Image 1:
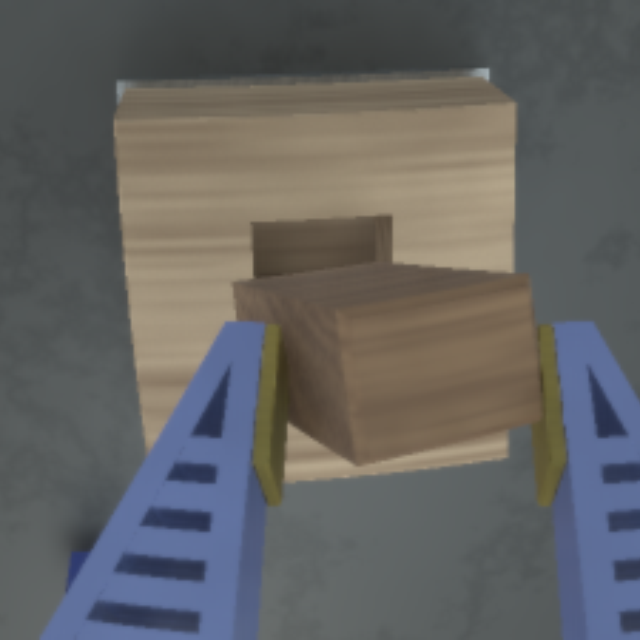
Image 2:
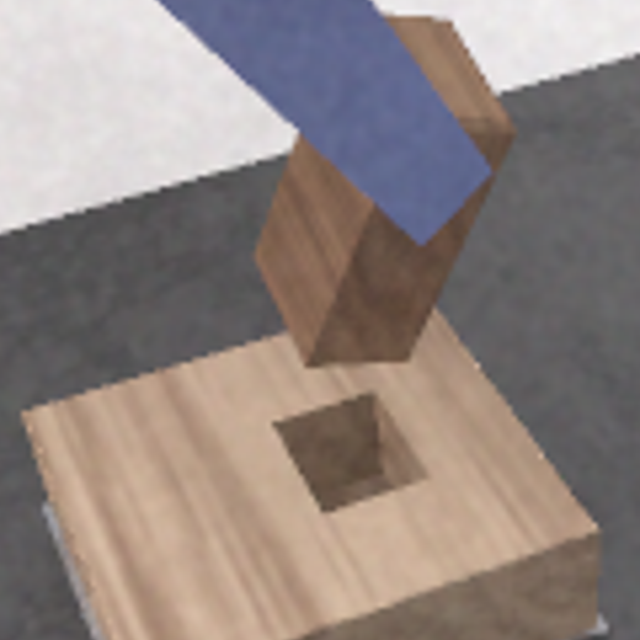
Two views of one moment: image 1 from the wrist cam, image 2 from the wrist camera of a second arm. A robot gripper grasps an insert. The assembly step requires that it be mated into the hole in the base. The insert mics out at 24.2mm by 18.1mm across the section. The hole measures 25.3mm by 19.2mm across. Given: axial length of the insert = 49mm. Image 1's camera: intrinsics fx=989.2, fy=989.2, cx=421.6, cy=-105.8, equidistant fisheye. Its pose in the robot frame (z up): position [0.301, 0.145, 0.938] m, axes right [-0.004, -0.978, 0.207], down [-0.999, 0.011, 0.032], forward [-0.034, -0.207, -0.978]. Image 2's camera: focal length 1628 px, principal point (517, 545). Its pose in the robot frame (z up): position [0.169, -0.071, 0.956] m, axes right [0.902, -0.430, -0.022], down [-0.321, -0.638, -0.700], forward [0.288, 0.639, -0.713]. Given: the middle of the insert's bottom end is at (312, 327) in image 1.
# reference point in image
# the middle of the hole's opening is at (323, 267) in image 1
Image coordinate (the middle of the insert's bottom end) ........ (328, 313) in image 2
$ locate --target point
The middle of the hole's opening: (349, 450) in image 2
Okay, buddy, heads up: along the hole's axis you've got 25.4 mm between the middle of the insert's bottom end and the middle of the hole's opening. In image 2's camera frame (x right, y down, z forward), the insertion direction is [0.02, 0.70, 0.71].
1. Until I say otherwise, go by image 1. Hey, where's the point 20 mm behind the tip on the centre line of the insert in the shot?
(357, 342)

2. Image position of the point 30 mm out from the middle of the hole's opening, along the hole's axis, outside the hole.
(346, 342)

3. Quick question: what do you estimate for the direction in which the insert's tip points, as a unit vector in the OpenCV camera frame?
[-0.41, 0.30, 0.86]

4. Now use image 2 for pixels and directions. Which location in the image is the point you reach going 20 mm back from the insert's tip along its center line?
(366, 221)

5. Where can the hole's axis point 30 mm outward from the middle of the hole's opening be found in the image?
(331, 307)

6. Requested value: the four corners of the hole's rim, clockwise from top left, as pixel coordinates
(271, 423), (374, 390), (431, 478), (323, 514)

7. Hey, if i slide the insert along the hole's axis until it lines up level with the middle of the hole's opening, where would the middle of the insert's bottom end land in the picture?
(343, 432)

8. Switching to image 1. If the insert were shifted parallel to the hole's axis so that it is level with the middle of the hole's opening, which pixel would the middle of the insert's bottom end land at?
(297, 265)

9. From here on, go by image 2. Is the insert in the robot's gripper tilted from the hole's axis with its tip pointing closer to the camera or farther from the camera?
Farther

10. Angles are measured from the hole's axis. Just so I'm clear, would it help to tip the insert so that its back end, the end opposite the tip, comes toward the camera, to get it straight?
No

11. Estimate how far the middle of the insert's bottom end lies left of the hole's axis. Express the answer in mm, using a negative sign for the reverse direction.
0.6

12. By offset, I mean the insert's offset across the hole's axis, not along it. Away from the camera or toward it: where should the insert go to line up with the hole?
Toward it

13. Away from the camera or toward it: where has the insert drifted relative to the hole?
Away from it

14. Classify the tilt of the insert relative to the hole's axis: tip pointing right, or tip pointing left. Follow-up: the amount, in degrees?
22 degrees left

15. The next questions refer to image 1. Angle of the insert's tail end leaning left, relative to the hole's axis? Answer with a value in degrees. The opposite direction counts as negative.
-17

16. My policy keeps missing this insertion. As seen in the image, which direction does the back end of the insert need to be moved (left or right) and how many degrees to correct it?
Left, 17 degrees
